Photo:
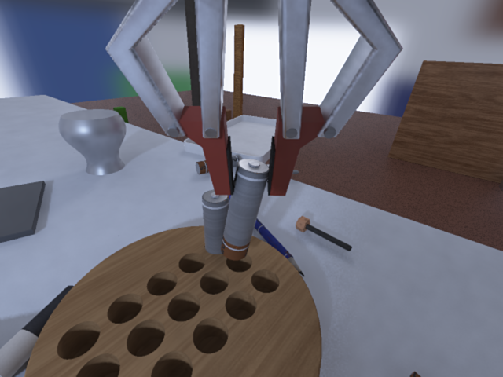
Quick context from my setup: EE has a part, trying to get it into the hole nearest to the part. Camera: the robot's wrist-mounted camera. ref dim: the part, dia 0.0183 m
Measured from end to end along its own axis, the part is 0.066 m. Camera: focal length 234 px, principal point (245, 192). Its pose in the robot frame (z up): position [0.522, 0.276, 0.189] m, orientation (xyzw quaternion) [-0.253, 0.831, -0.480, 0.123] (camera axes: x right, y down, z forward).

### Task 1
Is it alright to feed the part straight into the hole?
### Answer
Not yet. Swing the part's top 9 deg left, pivoting on its tip. Move the part 3.9 mm right and 1.6 mm to the far side. Then guide it straight in.
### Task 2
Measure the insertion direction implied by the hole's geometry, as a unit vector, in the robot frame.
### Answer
[0.00, 0.00, -1.00]
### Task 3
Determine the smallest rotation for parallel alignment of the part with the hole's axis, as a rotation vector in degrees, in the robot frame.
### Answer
[-4, 8, 0]
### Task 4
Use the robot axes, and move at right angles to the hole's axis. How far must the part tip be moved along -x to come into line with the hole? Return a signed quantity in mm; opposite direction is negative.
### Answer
2.4
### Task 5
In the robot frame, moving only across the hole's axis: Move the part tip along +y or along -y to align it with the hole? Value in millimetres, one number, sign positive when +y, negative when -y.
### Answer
-3.4
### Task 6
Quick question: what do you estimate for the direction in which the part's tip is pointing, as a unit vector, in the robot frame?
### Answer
[0.14, 0.08, -0.99]
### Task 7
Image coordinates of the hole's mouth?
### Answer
(239, 261)
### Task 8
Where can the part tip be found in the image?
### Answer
(234, 250)
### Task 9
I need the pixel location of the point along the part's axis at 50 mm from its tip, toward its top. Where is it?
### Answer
(248, 188)
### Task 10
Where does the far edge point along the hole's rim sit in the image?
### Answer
(239, 252)
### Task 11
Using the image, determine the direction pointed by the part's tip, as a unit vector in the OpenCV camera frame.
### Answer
[-0.19, 0.84, 0.51]
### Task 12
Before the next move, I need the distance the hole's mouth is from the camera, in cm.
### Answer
17.6 cm
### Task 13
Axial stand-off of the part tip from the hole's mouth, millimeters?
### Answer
12.6 mm
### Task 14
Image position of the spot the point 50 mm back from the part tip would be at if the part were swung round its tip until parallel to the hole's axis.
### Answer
(235, 187)
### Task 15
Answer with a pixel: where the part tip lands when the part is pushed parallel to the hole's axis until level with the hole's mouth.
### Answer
(233, 263)
